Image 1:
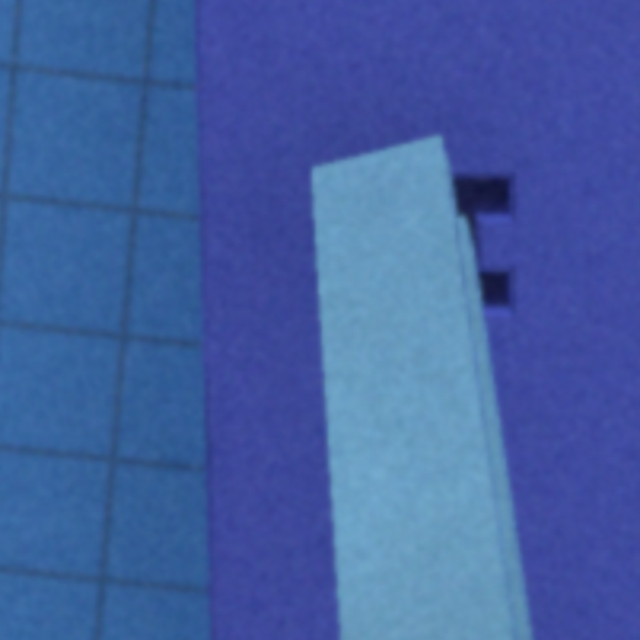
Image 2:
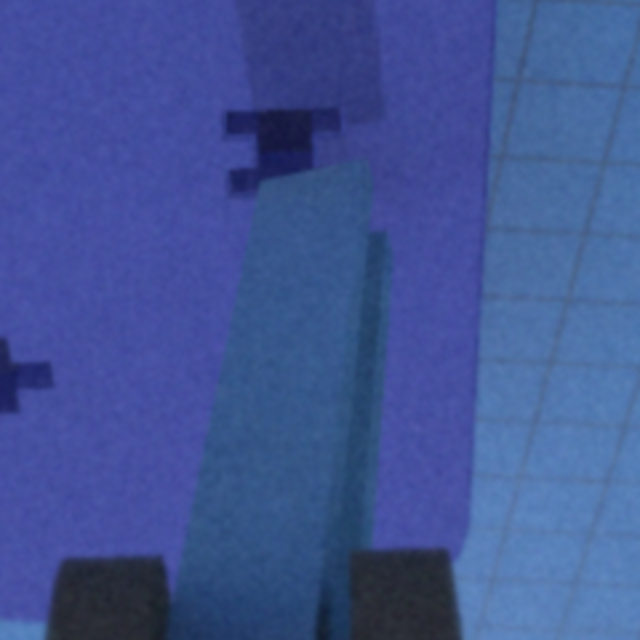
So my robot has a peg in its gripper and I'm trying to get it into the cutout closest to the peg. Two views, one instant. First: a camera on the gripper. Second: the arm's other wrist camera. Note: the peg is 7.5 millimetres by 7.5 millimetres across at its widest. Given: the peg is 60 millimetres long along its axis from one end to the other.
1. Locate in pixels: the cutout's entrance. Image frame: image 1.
(442, 245)
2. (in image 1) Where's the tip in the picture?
(392, 202)
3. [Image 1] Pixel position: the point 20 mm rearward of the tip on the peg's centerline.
(415, 415)
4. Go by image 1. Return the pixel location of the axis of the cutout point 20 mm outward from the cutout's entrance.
(441, 330)
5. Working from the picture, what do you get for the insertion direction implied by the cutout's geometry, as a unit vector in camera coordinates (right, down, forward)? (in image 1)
[-0.01, -0.23, 0.97]
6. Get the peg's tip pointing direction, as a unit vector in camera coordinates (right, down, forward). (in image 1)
[-0.08, -0.56, 0.82]
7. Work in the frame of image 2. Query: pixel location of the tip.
(327, 216)
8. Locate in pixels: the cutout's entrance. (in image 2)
(285, 154)
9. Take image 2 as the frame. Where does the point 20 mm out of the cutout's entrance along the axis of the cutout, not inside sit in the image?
(288, 376)
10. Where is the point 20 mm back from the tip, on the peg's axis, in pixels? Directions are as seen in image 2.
(308, 355)
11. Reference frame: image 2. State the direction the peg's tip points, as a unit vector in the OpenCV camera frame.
[0.09, -0.42, 0.90]
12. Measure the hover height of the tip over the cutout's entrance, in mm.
3 mm
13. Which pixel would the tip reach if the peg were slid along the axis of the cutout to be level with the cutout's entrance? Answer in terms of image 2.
(326, 184)
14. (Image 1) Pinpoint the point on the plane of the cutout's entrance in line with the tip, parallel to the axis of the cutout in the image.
(393, 192)
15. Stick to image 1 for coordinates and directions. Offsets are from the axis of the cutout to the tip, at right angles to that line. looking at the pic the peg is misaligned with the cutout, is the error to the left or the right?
to the left
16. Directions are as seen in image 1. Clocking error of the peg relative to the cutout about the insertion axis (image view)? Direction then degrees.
CCW 15 deg
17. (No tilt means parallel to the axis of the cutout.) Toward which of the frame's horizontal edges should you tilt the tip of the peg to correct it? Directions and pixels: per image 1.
Toward the bottom edge
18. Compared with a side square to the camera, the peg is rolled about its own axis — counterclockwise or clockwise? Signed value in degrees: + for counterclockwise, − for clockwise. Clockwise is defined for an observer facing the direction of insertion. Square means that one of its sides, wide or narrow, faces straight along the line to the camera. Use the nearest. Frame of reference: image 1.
+10
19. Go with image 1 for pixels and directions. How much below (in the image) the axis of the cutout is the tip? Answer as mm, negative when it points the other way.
-3
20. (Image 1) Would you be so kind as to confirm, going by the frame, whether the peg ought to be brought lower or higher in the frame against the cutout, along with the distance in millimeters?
Lower, 3 mm
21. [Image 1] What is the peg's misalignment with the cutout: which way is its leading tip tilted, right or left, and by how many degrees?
Left, 4 degrees
